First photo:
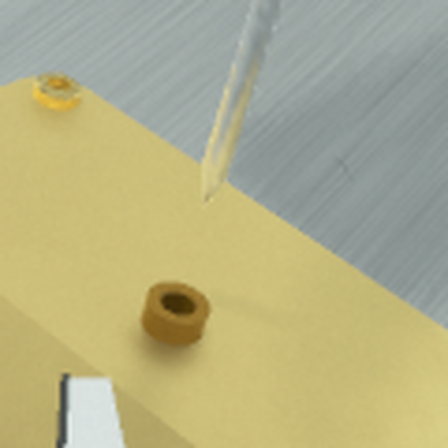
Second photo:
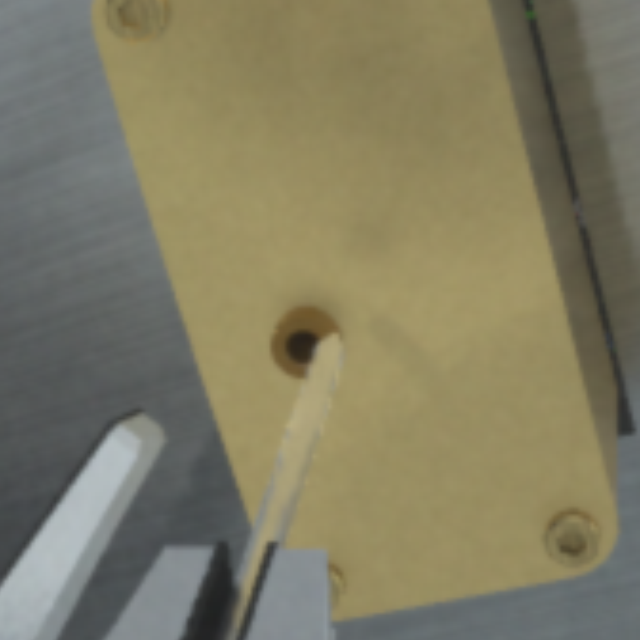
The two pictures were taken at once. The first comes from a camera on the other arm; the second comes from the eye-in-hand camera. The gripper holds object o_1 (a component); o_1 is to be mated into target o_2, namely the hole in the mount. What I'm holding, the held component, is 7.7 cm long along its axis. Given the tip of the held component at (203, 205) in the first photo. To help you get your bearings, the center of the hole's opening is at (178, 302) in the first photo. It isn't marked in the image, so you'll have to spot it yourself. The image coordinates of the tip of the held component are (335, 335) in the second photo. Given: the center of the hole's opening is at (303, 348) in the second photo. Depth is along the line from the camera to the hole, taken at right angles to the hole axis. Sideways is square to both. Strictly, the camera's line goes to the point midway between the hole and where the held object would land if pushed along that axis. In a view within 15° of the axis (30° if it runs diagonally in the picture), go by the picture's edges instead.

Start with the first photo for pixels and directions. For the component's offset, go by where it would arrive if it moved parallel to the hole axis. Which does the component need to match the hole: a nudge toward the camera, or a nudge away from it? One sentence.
It needs a nudge toward the camera.
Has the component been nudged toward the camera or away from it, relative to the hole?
Away from it
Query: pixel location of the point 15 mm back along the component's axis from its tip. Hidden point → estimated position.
(239, 93)
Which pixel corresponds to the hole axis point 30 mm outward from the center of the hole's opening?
(250, 75)
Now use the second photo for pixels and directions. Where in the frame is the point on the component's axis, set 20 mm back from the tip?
(308, 416)
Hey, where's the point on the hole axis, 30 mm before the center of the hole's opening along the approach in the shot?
(259, 471)
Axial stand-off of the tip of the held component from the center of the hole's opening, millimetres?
9 mm
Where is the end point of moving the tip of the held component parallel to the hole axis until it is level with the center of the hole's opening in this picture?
(345, 304)
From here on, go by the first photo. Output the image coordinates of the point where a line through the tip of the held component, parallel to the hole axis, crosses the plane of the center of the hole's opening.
(184, 265)
